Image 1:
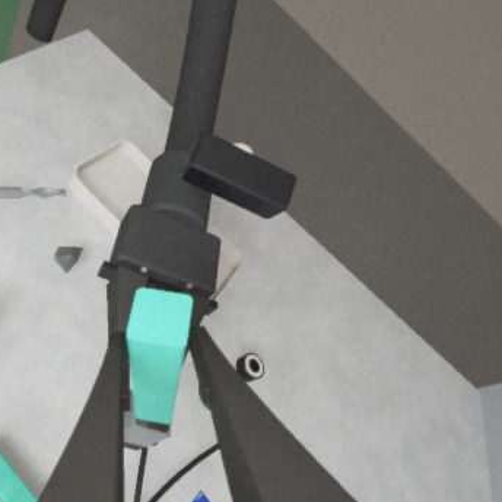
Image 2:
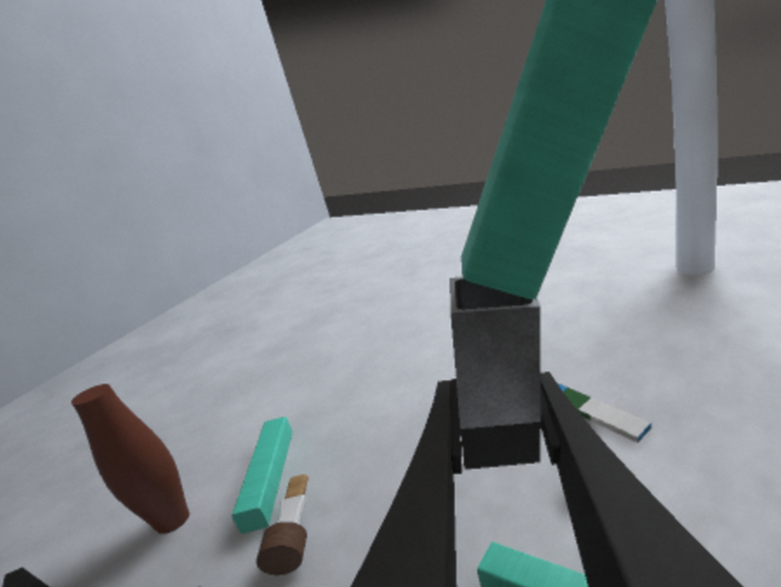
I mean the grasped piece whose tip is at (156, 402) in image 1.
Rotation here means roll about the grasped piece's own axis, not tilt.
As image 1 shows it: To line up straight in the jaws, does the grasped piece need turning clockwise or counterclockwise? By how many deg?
14.7° counterclockwise
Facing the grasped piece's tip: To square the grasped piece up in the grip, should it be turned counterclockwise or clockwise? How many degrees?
14.7° clockwise
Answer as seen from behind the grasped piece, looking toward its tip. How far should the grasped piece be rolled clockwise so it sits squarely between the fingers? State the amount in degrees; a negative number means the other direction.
-14.7
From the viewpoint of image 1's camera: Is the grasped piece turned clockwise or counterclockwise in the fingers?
Clockwise
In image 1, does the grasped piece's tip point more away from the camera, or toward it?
Away
